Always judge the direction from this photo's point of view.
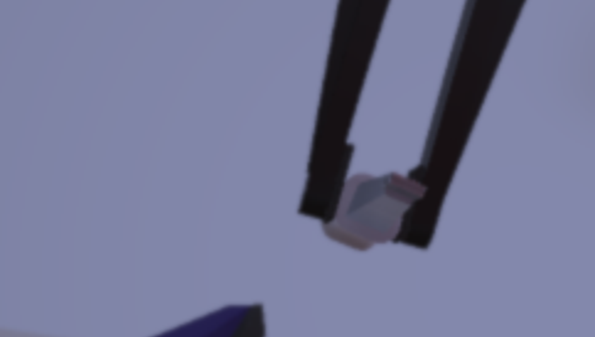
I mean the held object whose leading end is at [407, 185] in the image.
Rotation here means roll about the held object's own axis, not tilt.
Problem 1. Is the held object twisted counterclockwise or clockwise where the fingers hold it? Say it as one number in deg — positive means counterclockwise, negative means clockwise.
-7

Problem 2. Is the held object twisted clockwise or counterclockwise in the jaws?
clockwise
